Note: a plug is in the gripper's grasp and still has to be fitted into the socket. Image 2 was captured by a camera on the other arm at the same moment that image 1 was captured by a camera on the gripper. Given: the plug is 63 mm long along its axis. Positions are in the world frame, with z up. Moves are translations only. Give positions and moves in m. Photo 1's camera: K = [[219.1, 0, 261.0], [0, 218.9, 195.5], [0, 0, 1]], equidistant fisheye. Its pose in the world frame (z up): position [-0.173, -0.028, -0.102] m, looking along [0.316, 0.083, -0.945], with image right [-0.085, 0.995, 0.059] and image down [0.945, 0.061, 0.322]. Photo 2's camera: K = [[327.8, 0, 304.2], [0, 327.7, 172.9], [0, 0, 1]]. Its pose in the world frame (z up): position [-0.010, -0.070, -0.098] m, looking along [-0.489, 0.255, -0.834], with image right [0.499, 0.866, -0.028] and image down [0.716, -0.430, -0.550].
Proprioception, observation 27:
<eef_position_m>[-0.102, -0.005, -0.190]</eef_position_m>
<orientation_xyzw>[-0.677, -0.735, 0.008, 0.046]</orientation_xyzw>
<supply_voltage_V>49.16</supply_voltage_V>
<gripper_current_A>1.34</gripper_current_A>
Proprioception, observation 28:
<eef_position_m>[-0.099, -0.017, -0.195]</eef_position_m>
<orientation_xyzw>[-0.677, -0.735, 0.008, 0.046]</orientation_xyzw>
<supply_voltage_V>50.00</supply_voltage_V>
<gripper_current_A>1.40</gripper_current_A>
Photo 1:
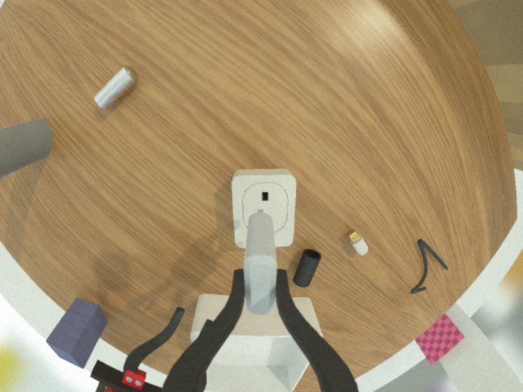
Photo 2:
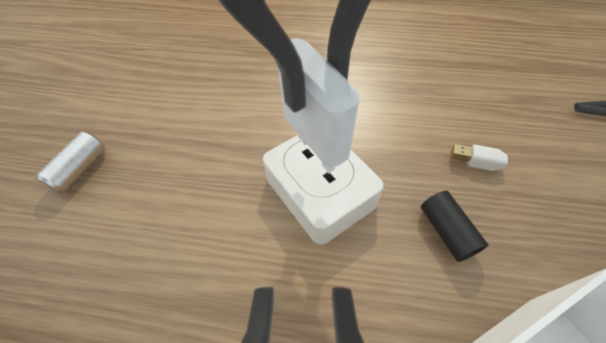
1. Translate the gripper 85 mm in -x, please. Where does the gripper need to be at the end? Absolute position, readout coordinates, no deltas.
[-0.184, -0.017, -0.195]
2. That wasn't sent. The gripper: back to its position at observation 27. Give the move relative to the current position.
[-0.003, 0.012, 0.005]
